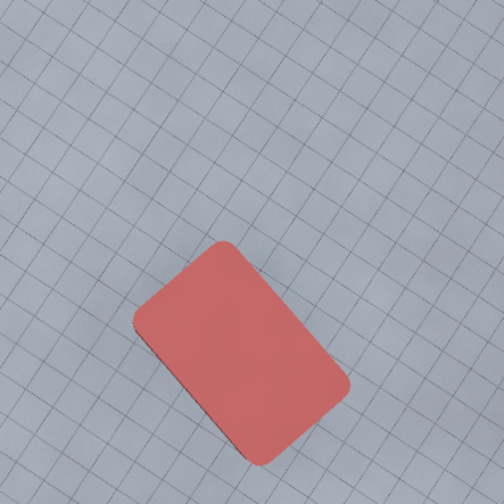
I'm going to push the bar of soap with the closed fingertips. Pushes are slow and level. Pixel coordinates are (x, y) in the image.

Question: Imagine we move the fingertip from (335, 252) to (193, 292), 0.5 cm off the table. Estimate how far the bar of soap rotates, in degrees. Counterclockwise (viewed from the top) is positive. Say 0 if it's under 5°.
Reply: 33
